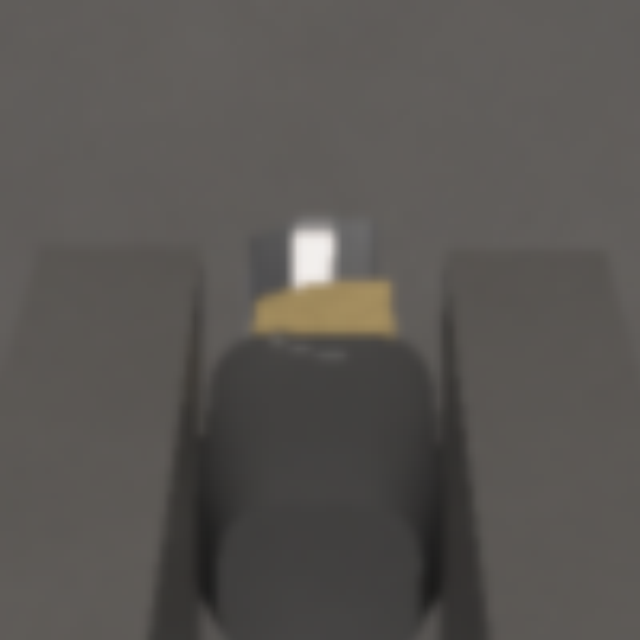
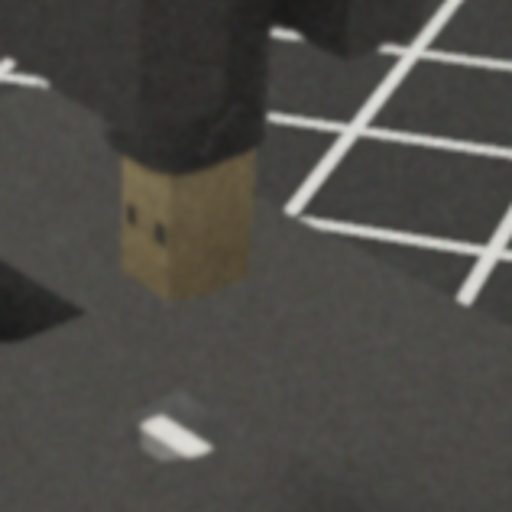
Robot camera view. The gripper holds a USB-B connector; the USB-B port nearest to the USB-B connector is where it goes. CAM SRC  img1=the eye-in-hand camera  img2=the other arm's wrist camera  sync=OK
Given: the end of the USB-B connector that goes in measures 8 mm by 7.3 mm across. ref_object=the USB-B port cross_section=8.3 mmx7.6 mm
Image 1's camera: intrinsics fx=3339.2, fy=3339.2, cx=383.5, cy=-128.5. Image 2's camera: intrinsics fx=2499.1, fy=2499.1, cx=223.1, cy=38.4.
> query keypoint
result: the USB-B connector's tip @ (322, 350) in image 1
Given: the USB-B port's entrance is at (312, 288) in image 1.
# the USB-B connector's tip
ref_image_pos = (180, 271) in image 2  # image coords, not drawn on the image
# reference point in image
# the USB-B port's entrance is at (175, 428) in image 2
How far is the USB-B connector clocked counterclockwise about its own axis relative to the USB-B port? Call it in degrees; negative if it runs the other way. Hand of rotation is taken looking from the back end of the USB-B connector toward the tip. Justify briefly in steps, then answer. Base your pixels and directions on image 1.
Across its tip, its midline runs from (255, 350) to (388, 351)
Matched to the USB-B port, that would run from (255, 350) to (388, 351)
So it's rolled about 0°
=> 0

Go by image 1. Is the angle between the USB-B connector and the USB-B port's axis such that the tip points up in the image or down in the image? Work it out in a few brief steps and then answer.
Tip at (322, 350)
30 mm back along its center line: (320, 550)
If it were straight, that would be at (318, 501)
The difference has a component of 50.1 px down in the image
At about 21.3 px/mm, that's 50.1 / 21.3 = 2.4 mm
Its back end leans asin(2.4 / 30) = 5° that way, so its tip points up in the image
=> Up

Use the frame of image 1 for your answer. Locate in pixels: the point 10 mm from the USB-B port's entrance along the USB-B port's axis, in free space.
(310, 326)

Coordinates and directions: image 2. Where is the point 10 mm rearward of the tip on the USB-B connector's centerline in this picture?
(184, 160)

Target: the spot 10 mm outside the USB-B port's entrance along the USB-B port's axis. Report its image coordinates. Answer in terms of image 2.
(172, 320)

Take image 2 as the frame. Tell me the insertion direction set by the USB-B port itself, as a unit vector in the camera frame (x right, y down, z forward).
[0.02, 0.91, 0.40]

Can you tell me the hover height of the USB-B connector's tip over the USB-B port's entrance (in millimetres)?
14.2

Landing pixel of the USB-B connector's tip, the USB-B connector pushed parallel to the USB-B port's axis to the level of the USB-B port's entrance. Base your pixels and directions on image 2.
(185, 427)

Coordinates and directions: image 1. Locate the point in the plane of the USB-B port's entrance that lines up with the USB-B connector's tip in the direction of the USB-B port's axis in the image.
(323, 295)
